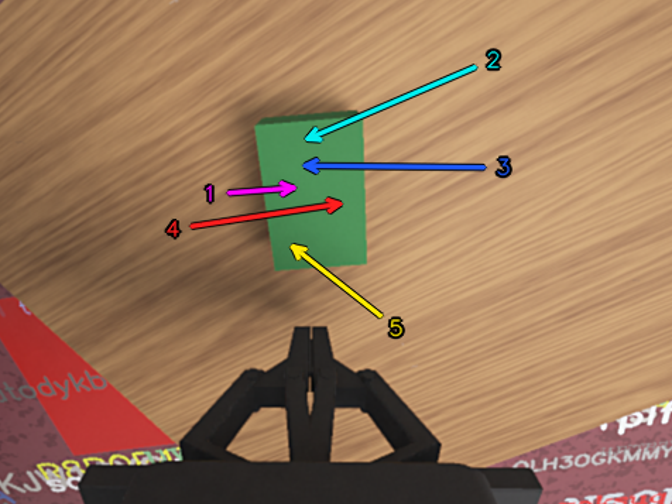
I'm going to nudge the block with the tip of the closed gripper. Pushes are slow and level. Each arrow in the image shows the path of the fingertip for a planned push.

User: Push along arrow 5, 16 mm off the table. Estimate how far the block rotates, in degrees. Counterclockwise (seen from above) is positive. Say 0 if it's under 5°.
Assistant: -16
